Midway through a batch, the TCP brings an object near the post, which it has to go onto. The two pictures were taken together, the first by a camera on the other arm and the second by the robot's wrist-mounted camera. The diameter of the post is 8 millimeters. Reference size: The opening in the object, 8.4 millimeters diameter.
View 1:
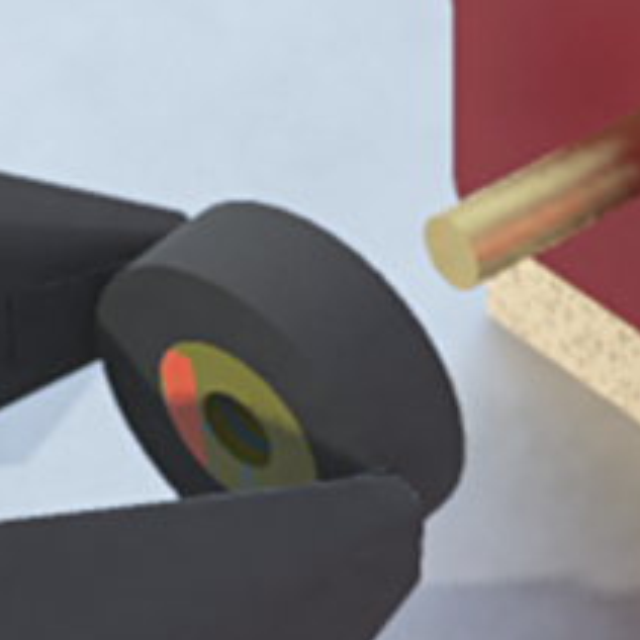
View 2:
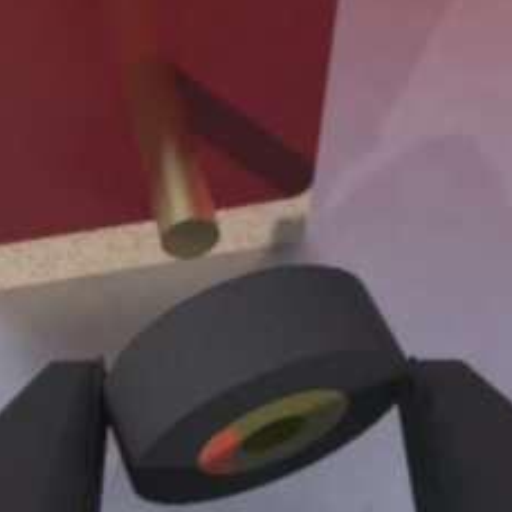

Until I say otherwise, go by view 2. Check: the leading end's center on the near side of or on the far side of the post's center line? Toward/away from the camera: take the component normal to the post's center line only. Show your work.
View 2: leading end at x=235, y=351, post at x=190, y=239
View 1: leading end at x=323, y=356, post at x=450, y=253
Let g be the gap along the axis, d the offset away from view 2's camera, and s the offset to the right in view 2
s ≈ 2.0 mm
In view 2 it looks 14.6 mm out along the axis: 0.76 g + 0.64 d - 0.01 s = 14.6
In view 1 it looks 2.9 mm across the axis (down is positive): 0.8 d + 0.61 s = 2.9
Solving: g = 17.5 mm, d = 2.1 mm
=> Far side
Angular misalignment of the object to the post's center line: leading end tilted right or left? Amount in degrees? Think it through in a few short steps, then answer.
Leading end at x=235, y=351
10 mm back along its center line: x=267, y=421
If it were straight, that would be at x=253, y=422
The difference has a component of 13.7 px right
At about 8.6 px/mm, that's 13.7 / 8.6 = 1.6 mm
Its tail end leans asin(1.6 / 10) = 9° that way, so its leading end points left
=> Left, 9 degrees
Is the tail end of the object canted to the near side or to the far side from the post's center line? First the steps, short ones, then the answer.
If it were straight, the object would be seen about 58° from end-on
It's seen about 64° from end-on
Its tail end leans 64 - 58 = 6° to the far side, so its leading end points to the near side
=> Far side
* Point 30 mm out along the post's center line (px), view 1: x=196, y=389
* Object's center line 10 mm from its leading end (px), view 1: x=250, y=418
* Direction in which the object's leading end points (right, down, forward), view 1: [0.61, -0.52, 0.60]
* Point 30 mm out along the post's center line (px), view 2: x=240, y=438
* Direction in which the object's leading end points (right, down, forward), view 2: [-0.35, -0.81, 0.47]
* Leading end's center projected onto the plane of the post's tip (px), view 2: x=207, y=245
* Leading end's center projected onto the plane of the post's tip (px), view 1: x=466, y=279
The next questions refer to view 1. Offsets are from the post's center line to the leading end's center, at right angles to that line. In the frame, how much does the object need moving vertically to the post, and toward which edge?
2.9 mm, toward the top edge
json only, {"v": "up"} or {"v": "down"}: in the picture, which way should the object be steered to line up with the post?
{"v": "up"}
